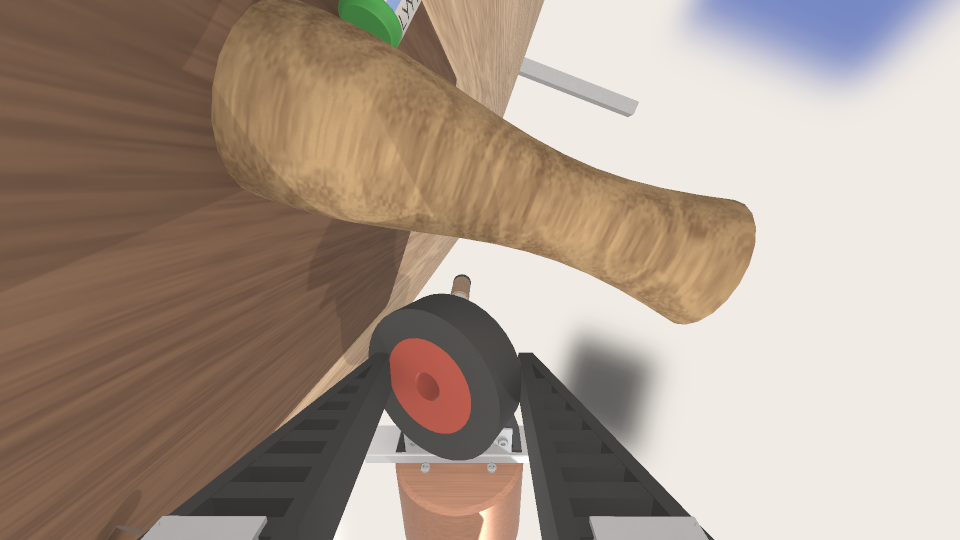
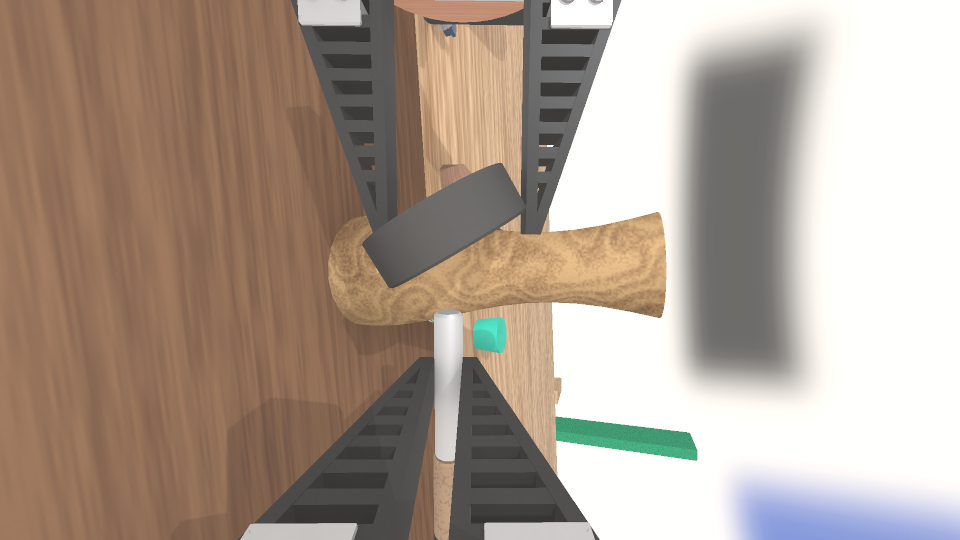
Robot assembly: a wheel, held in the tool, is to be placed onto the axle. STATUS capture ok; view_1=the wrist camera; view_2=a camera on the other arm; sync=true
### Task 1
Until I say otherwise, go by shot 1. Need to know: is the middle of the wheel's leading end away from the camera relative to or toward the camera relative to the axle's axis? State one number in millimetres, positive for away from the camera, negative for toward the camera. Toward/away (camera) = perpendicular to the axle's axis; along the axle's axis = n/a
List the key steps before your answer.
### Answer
Shot 1: leading end at (456, 362), axle at (451, 343)
Shot 2: leading end at (458, 248), axle at (448, 312)
Let g be the gap along the axis, d the offset away from shot 1's camera, and s the offset to the right in shot 1
s ≈ 2.6 mm
In shot 1 it looks 6.0 mm out along the axis: 0.47 g + 0.88 d - 0.02 s = 6.0
In shot 2 it looks 20.1 mm out along the axis: 0.97 g - 0.22 d - 0.05 s = 20.1
Solving: g = 20.0 mm, d = -3.8 mm
Answer: -3.8

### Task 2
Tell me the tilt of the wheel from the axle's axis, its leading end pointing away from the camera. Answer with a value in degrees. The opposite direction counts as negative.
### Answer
-6

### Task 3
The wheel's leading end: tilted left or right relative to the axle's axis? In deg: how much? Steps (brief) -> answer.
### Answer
Leading end at (456, 362)
10 mm back along its center line: (438, 377)
If it were straight, that would be at (453, 379)
The difference has a component of 15.8 px left
At about 3.18 px/mm, that's 15.8 / 3.18 = 5.0 mm
Its back end leans asin(5.0 / 10) = 30° that way, so its leading end points right
Answer: right, 30°

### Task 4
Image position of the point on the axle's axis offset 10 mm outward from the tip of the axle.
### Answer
(449, 356)

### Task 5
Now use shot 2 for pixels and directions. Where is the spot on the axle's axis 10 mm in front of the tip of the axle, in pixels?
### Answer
(448, 280)

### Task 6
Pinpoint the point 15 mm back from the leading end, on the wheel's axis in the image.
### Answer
(434, 207)

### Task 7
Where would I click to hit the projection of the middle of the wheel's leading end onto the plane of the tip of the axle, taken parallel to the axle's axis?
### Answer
(458, 309)

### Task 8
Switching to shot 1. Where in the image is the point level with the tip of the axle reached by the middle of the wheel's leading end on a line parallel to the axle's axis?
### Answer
(459, 336)
